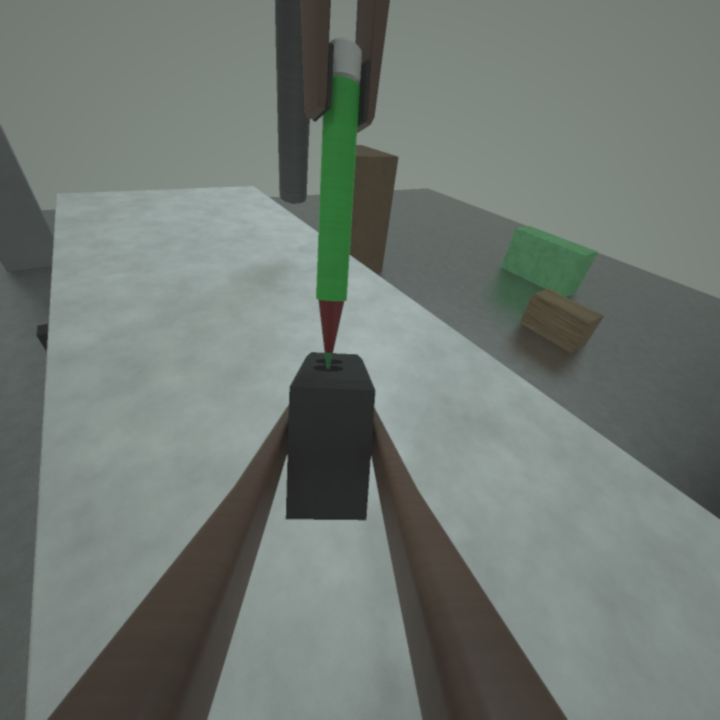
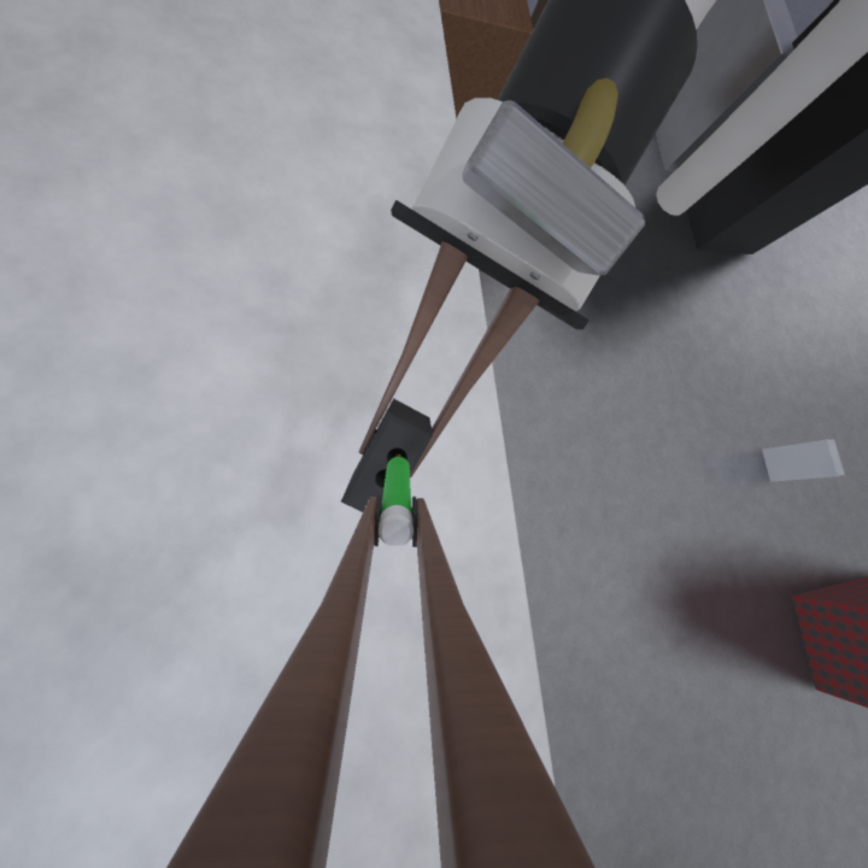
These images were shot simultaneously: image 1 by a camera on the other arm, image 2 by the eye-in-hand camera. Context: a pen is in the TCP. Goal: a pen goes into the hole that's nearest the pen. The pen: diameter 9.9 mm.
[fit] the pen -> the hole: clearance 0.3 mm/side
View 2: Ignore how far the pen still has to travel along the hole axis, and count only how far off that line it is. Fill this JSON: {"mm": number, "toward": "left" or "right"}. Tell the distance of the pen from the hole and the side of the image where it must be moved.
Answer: {"mm": 1, "toward": "left"}
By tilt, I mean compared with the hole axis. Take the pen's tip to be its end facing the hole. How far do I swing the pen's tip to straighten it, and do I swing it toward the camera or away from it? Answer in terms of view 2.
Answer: 5°, toward the camera
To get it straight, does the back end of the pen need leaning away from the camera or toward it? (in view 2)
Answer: Away from the camera
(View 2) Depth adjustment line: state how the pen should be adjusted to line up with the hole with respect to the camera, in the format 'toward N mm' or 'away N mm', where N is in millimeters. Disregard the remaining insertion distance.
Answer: away 1 mm
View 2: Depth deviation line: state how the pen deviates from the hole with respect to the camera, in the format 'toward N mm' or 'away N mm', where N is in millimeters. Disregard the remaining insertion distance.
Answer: toward 1 mm
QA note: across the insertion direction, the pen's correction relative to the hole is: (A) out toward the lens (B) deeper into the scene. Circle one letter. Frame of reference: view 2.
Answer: B
